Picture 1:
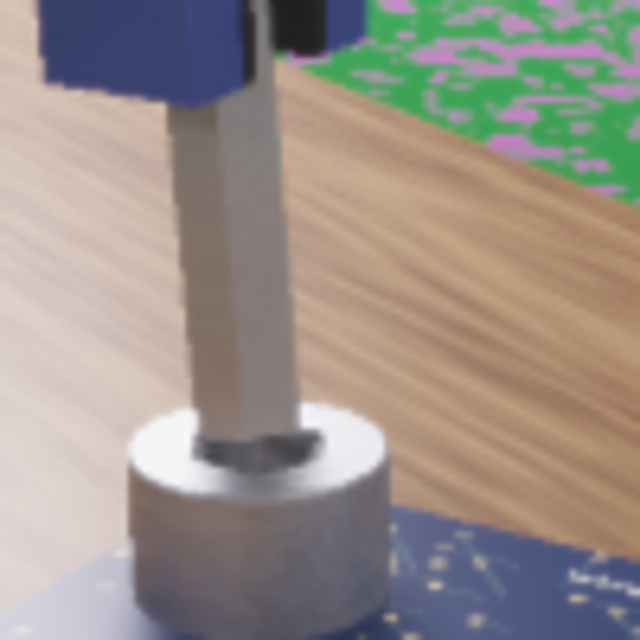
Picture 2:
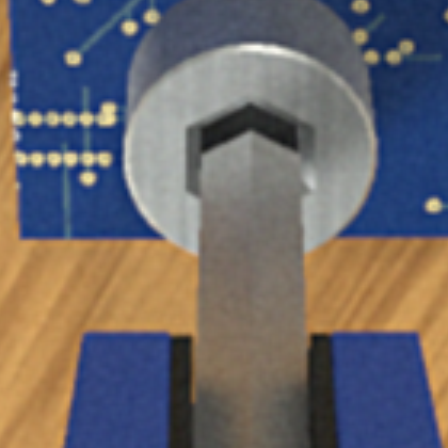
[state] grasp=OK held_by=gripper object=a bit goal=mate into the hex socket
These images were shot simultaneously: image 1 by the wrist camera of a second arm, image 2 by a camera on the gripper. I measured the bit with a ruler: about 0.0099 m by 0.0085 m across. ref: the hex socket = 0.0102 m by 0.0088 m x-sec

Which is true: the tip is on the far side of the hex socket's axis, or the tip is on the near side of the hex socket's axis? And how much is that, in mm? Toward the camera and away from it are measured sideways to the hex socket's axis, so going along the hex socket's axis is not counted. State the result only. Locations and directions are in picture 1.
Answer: Far side, 0.4 mm
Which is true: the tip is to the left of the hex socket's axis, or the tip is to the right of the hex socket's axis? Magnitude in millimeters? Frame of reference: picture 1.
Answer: Left, 0.7 mm
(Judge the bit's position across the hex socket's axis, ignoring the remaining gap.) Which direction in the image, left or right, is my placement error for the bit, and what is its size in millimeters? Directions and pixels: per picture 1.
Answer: Left, 0.7 mm
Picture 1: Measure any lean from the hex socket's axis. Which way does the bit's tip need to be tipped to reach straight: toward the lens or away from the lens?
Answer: Away from the lens, by 3°.
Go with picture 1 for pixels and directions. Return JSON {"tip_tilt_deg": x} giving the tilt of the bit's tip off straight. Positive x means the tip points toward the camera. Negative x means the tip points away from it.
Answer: {"tip_tilt_deg": 3}
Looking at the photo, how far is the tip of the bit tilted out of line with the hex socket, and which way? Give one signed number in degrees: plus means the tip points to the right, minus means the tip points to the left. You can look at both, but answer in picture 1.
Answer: 4°
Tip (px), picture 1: (249, 429)
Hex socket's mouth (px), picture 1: (257, 446)
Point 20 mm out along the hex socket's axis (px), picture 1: (253, 214)
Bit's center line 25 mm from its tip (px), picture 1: (224, 133)
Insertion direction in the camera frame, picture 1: [0.01, 0.92, 0.40]
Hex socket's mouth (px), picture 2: (250, 159)
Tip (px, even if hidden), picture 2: (251, 175)
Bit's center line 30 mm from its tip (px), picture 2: (251, 395)
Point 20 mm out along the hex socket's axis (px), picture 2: (253, 282)
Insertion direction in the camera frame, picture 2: [0.00, -0.47, 0.88]
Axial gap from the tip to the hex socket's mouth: 1.4 mm
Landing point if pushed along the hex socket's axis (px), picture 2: (250, 167)
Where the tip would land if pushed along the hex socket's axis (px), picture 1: (250, 444)
